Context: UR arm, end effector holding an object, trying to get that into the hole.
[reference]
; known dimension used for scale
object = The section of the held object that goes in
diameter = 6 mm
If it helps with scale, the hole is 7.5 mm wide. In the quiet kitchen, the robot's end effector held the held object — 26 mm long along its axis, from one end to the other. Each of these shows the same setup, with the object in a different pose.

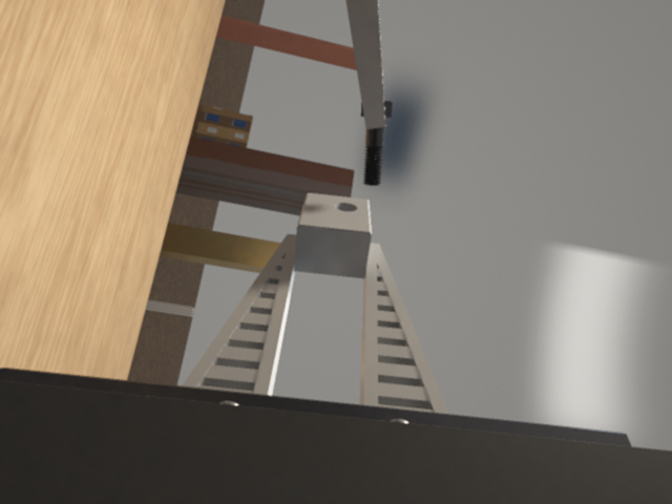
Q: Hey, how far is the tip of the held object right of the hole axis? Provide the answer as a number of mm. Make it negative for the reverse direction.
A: 7
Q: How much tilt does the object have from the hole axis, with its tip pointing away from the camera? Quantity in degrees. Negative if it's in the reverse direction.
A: -7
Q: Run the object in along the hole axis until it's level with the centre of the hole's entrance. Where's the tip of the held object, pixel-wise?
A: [368, 206]

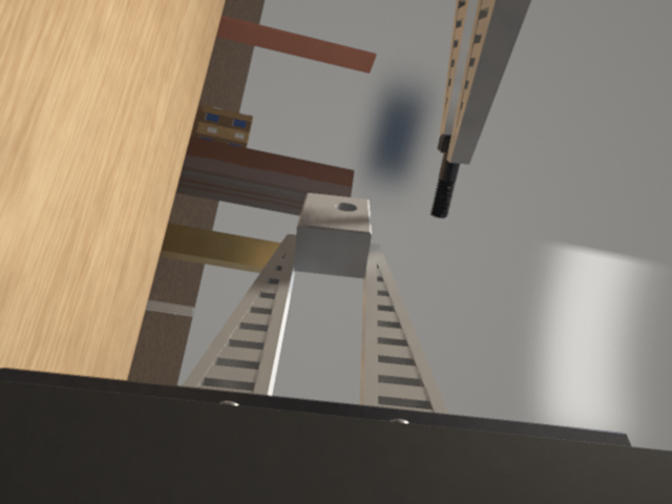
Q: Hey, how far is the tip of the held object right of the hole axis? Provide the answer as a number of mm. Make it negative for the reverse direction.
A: 31
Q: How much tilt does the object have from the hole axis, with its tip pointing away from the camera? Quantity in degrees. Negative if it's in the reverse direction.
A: -6
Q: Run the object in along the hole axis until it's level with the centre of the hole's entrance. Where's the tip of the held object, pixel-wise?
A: [438, 217]

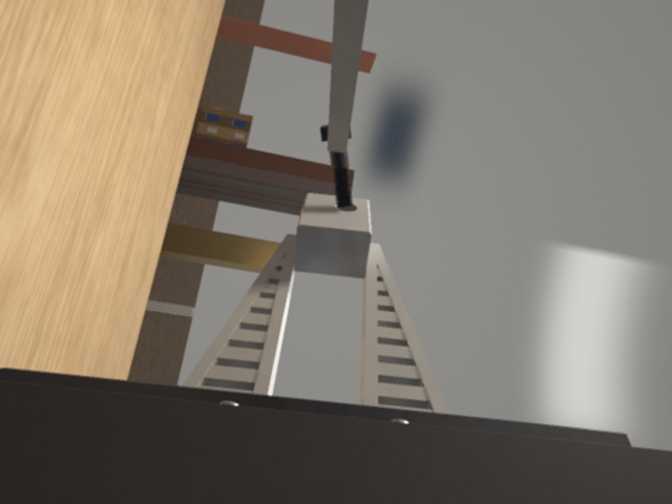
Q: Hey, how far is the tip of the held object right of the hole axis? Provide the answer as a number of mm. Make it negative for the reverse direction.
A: -1
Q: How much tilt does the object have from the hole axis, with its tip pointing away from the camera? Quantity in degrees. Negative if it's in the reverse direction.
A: -14
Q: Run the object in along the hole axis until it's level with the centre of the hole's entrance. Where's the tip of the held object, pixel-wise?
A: [344, 209]

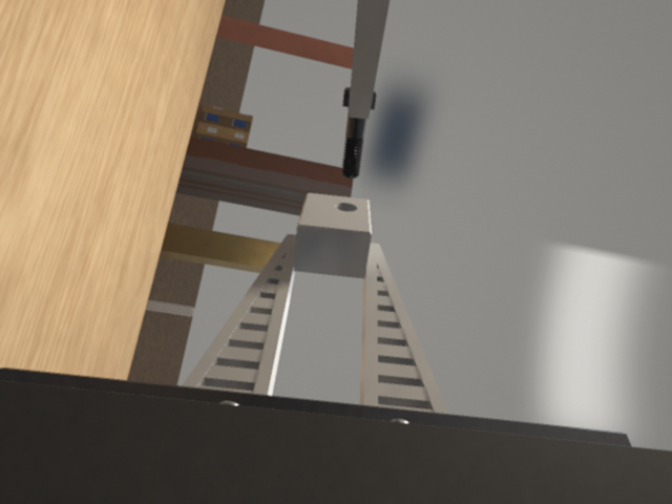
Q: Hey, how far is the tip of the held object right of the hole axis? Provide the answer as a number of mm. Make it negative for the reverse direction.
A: 0
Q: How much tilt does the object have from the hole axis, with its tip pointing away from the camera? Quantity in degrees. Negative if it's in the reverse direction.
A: 0
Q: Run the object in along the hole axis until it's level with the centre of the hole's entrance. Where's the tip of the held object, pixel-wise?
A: [346, 207]

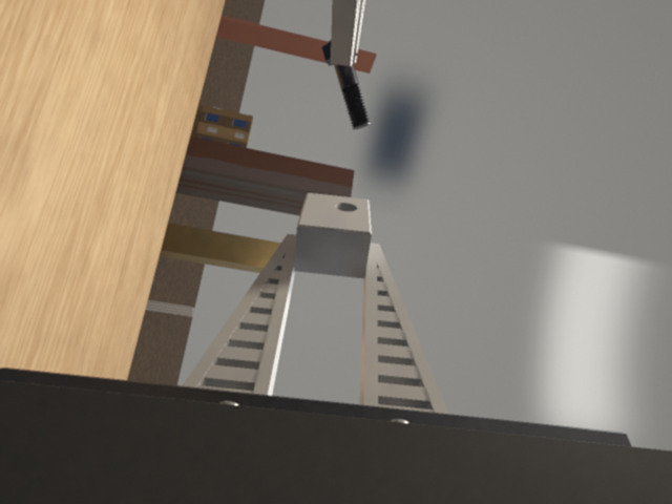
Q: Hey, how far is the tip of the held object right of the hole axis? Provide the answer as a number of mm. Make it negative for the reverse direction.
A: 2
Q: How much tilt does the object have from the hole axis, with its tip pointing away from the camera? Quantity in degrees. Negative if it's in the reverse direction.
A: -20
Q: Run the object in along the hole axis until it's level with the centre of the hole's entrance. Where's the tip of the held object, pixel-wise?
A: [351, 203]
